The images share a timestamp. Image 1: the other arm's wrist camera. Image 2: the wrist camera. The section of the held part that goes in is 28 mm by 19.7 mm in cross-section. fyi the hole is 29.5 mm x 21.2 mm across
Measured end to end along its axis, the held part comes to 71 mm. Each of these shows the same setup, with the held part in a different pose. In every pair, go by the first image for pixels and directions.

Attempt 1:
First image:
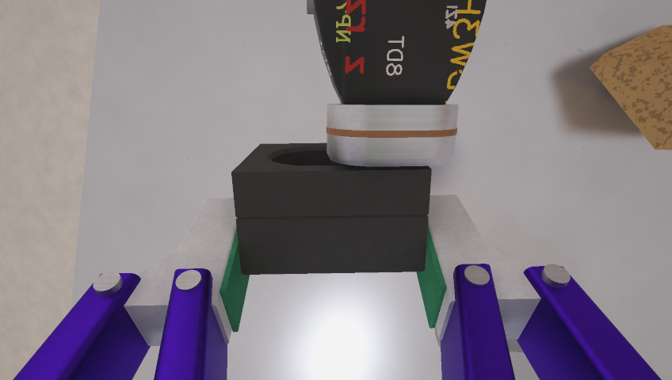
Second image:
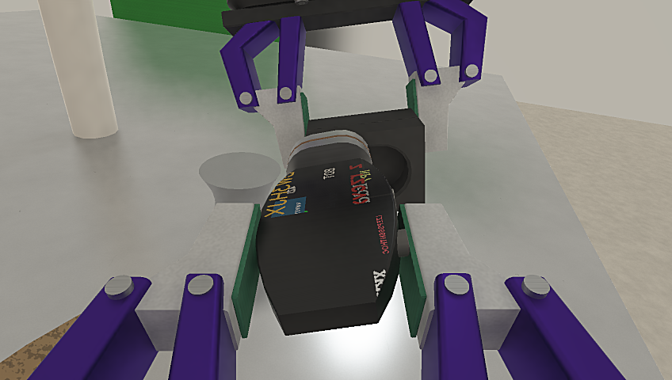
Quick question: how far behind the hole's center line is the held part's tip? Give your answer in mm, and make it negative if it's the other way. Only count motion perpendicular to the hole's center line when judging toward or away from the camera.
-8.2
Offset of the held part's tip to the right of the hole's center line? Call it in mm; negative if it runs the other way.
13.7
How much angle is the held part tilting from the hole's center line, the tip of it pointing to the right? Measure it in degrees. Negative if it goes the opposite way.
-1
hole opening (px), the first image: [331, 154]
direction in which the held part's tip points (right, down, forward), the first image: [0.00, 0.97, 0.24]

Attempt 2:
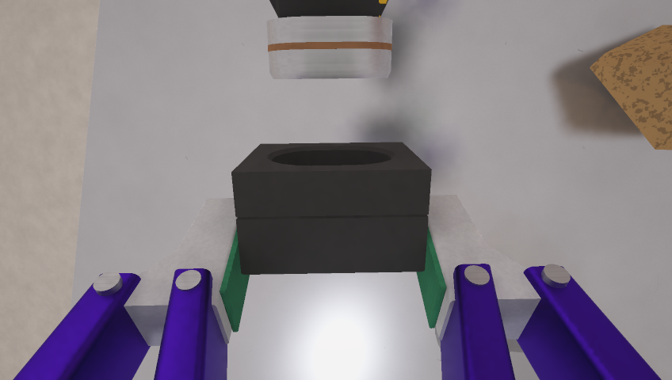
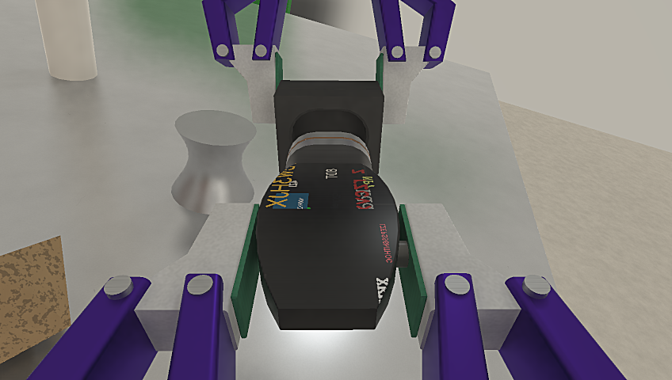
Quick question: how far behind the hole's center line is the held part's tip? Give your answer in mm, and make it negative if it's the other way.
0.0
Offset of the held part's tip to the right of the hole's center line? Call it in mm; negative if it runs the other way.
0.0
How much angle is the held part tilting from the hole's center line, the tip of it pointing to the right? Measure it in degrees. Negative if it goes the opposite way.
0
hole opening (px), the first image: [331, 154]
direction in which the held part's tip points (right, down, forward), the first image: [0.01, 0.95, 0.30]

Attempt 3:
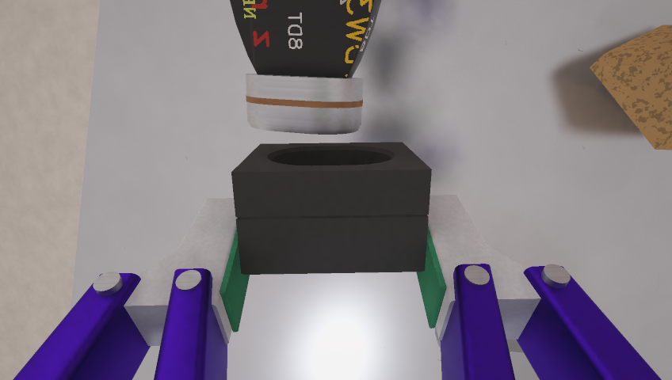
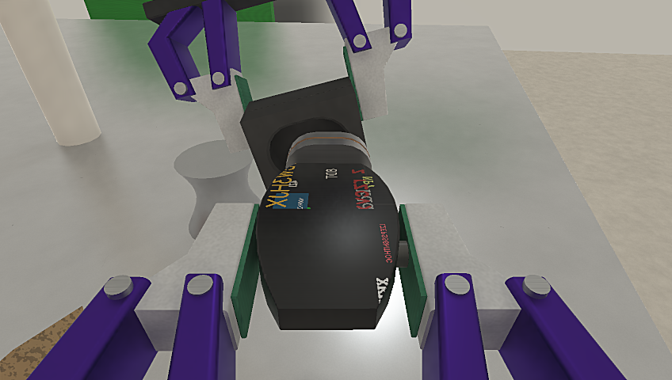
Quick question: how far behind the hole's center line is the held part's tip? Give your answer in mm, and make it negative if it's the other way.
1.6
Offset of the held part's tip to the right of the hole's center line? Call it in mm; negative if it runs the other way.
-6.5
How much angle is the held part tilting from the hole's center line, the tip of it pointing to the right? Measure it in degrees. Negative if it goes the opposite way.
-3
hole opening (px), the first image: [331, 154]
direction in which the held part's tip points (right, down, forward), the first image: [-0.04, 0.95, 0.31]

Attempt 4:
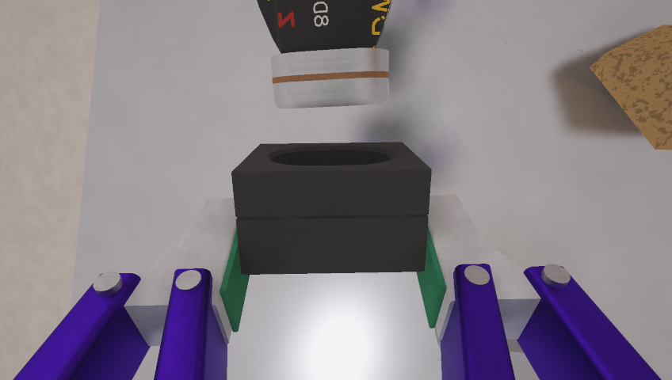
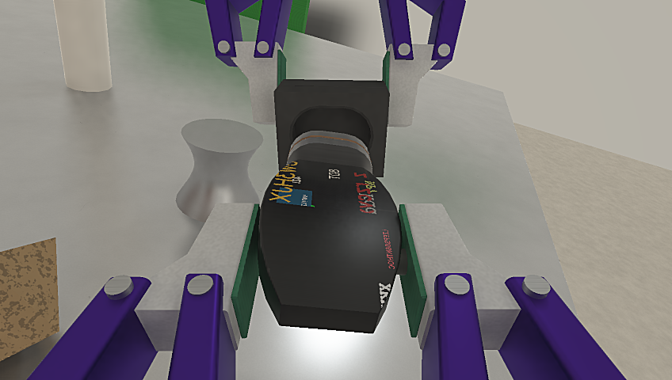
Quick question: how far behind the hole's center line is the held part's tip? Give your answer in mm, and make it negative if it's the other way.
3.5
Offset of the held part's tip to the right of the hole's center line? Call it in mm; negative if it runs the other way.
0.2
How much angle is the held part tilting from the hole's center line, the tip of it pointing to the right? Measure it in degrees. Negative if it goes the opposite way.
2
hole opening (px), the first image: [331, 154]
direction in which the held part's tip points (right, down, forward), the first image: [0.05, 0.97, 0.25]

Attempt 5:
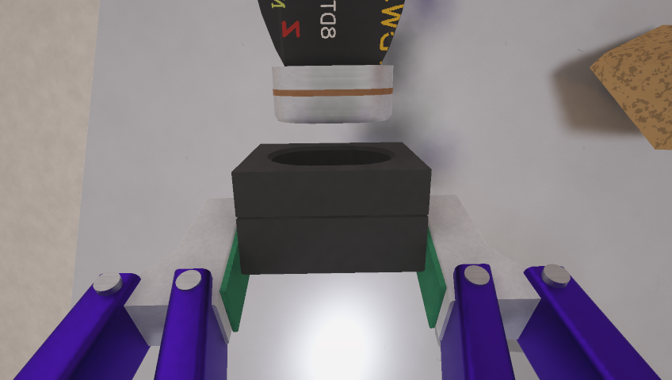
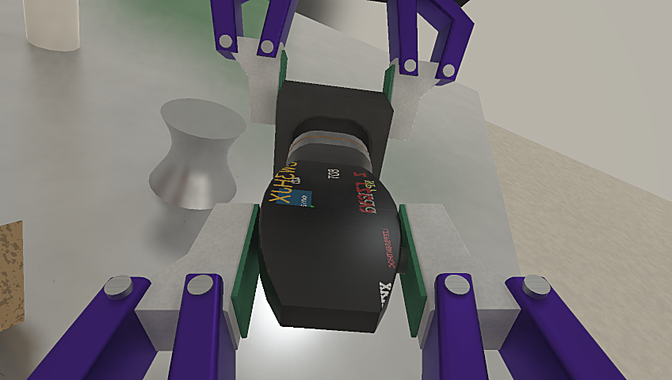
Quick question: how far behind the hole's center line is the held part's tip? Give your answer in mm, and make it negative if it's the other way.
0.1
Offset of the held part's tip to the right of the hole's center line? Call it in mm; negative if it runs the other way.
0.6
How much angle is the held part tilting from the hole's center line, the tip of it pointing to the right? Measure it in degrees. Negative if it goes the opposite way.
0
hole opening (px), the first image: [331, 154]
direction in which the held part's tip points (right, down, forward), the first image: [0.01, 0.95, 0.30]
